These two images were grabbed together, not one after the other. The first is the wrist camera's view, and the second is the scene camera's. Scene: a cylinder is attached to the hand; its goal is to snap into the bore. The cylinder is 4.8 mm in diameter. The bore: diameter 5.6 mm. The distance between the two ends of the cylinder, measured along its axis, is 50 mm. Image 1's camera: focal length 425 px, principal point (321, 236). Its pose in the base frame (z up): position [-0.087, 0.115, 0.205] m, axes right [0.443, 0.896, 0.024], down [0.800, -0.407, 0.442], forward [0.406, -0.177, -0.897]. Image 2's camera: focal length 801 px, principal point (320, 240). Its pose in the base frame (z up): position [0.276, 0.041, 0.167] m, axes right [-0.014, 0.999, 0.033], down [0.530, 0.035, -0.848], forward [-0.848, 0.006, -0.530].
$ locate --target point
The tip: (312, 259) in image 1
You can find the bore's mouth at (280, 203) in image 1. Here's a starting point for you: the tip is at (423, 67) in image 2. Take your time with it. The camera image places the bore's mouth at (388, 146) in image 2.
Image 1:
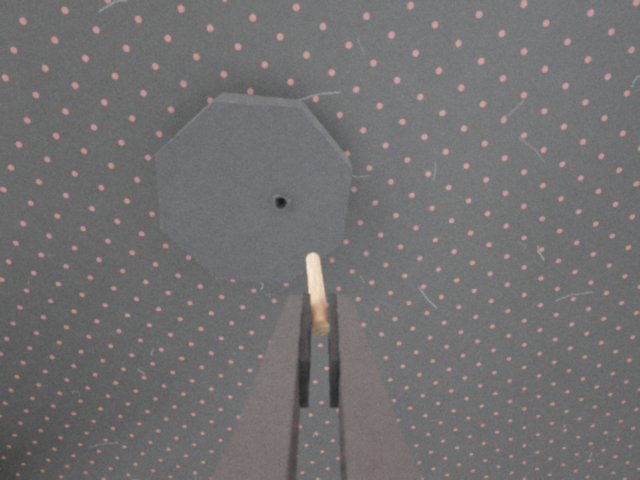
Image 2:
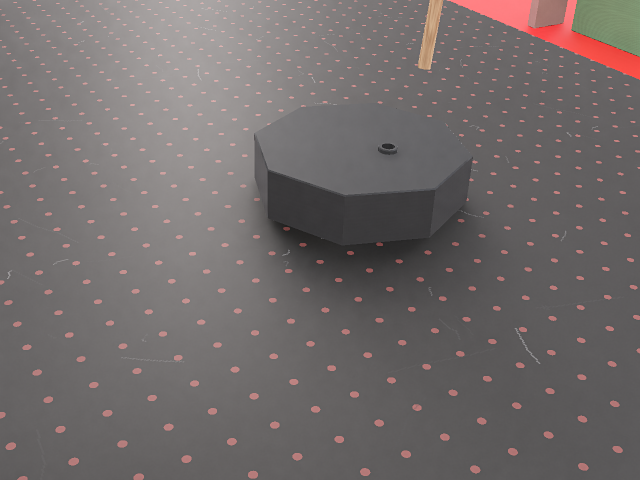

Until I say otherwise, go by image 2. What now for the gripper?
Tilt the cylinder's rear end 5° left and 6° closer to the camera, pivoting on its tip. Shift the cylinder 11 mm left and 12 mm farther from the camera. Then push it straight in.
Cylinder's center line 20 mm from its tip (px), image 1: (315, 281)
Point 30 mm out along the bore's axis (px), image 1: (275, 231)
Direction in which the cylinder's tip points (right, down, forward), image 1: [-0.06, -0.33, 0.94]
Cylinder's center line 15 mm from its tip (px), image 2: (431, 27)
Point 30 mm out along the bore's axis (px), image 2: (394, 77)
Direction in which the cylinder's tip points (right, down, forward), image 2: [-0.12, 0.89, 0.45]
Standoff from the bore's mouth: 39 mm
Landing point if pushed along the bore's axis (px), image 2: (414, 161)
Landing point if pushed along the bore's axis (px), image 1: (312, 217)

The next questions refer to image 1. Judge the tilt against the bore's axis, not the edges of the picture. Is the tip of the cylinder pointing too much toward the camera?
No
